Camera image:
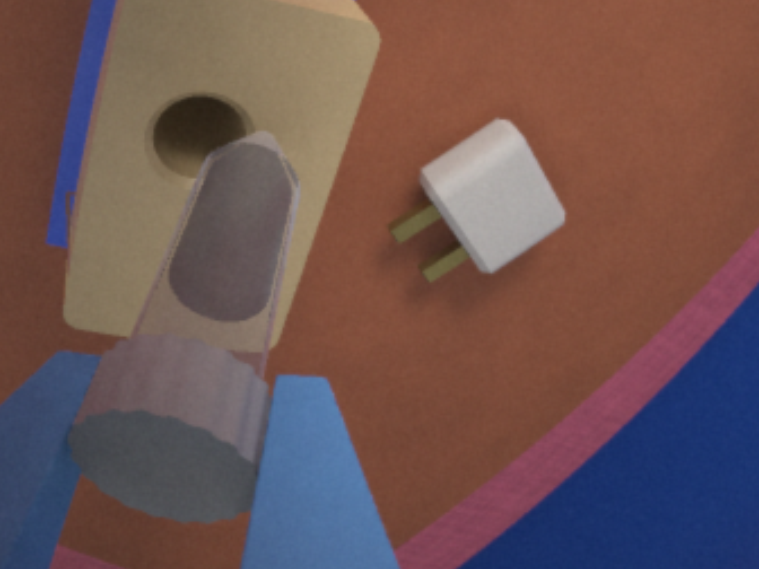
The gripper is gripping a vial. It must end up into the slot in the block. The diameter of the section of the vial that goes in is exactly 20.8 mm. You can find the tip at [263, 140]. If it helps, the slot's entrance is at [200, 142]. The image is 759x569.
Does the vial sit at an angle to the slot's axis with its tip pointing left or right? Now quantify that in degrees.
Right, 18°
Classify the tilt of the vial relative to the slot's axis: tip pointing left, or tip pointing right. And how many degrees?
Right, 18°
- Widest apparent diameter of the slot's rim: 95 px
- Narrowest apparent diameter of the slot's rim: 83 px
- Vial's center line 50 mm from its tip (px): [218, 286]
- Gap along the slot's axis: 0.0026 m
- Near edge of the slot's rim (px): [190, 100]
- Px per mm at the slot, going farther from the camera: 3.9
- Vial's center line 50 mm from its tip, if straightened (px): [310, 280]
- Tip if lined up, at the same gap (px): [201, 148]
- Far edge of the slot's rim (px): [210, 181]
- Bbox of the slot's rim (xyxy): [153, 100, 247, 183]
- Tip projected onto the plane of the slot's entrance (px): [262, 135]
